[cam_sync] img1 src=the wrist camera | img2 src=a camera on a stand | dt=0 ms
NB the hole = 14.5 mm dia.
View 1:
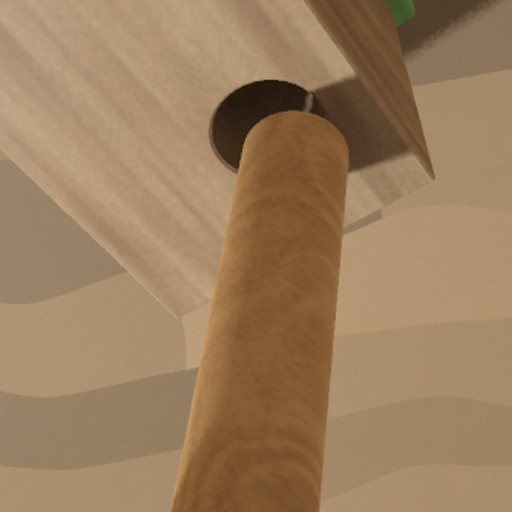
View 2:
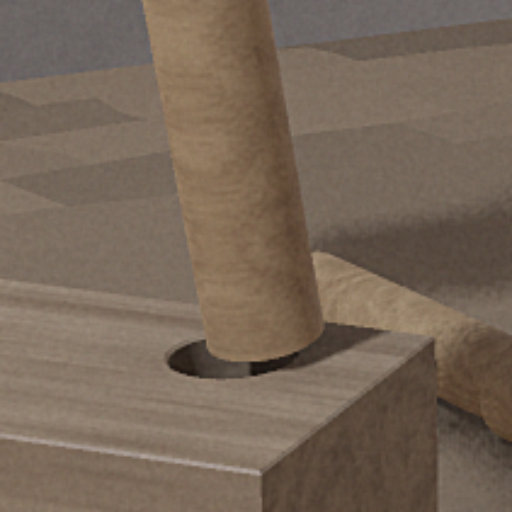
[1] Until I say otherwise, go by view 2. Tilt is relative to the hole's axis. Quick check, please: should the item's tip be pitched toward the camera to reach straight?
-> Yes
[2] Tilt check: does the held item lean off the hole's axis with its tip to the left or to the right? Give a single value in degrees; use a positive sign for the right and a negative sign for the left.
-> 7
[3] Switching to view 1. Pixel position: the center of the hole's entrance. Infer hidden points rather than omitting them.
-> [269, 131]
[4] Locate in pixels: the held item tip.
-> [295, 156]
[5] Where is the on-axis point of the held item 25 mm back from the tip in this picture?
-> [276, 289]
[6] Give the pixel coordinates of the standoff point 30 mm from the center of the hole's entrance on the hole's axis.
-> [282, 291]
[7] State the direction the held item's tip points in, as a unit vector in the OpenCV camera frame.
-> [0.13, -0.71, 0.69]
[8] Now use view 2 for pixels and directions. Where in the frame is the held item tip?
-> [265, 335]
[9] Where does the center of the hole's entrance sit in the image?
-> [232, 354]
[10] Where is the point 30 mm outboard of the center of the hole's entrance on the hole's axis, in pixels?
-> [223, 110]
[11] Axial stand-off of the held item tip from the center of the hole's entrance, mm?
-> 2 mm
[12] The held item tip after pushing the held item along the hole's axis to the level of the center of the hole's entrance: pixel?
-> [266, 354]
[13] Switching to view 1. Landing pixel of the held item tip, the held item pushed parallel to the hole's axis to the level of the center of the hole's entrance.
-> [294, 145]
